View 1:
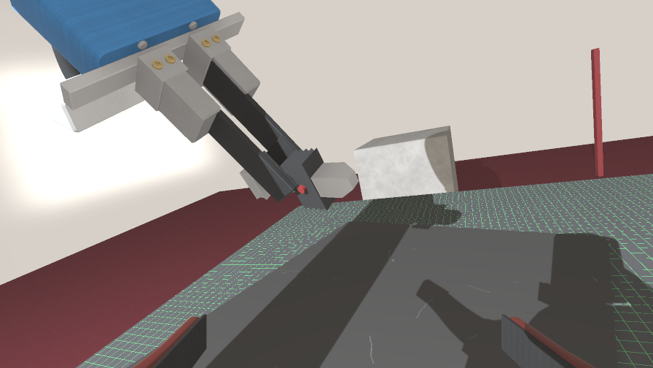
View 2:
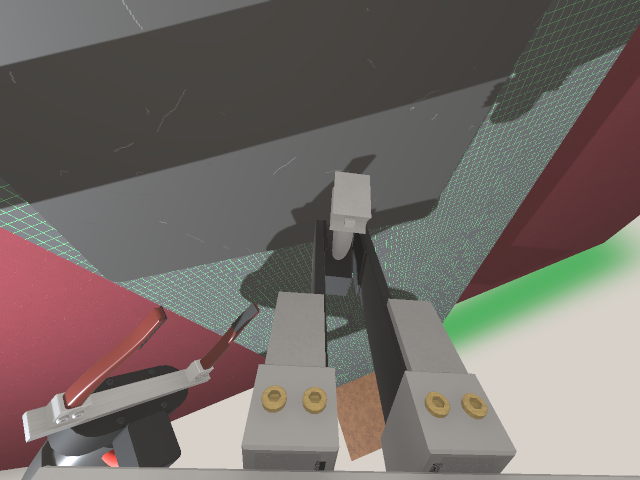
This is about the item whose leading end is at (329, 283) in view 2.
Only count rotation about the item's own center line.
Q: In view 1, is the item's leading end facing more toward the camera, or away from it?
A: Toward
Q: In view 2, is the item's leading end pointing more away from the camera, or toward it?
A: Away
